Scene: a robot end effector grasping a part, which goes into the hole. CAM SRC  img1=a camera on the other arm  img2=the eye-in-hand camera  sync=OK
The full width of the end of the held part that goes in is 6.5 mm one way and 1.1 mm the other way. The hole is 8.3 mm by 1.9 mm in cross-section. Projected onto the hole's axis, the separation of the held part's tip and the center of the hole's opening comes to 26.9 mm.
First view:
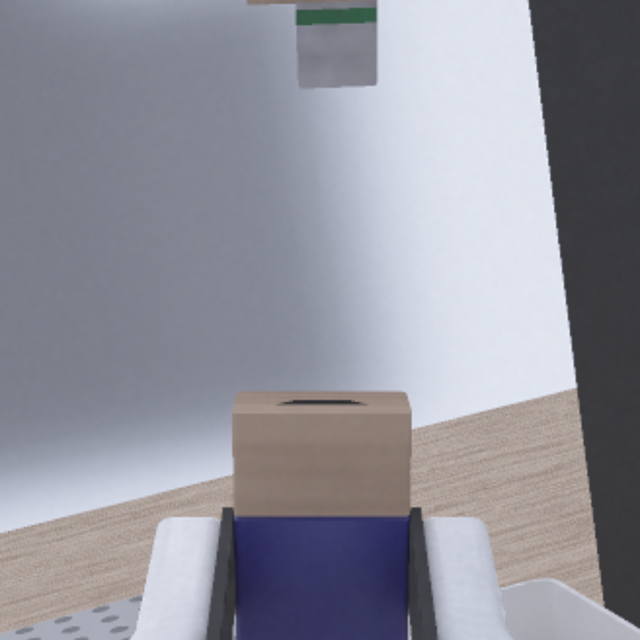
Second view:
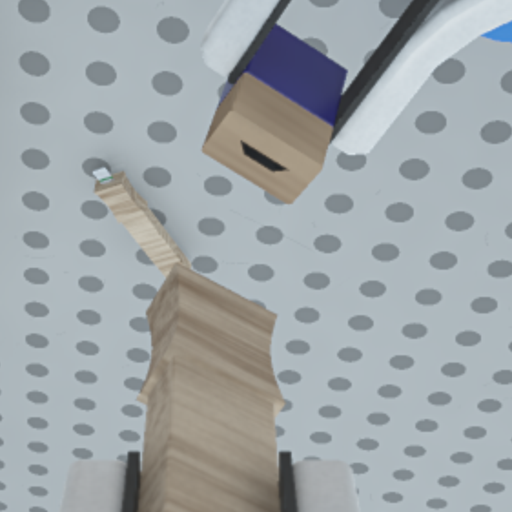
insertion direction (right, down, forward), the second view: [0.23, -0.74, 0.63]
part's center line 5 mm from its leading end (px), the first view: (336, 25)
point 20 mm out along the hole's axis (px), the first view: (321, 170)
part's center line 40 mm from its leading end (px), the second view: (210, 458)
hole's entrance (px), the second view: (261, 159)
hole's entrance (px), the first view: (321, 402)
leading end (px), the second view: (211, 284)
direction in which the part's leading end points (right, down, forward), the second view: [0.02, -0.52, 0.85]
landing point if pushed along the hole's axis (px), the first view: (336, 402)
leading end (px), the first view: (337, 85)

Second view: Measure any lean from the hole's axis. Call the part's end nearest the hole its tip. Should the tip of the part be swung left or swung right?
It should be swung right.

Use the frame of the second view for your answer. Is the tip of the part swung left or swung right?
It's swung left.
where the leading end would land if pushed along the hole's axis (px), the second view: (253, 154)

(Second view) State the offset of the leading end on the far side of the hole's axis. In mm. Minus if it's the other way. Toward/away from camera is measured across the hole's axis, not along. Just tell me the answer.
-0.3
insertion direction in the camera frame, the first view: [0.00, 0.96, 0.27]

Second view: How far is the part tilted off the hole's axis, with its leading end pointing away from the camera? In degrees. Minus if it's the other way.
+20

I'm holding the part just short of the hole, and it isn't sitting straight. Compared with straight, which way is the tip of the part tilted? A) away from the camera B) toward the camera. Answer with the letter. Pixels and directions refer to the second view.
A
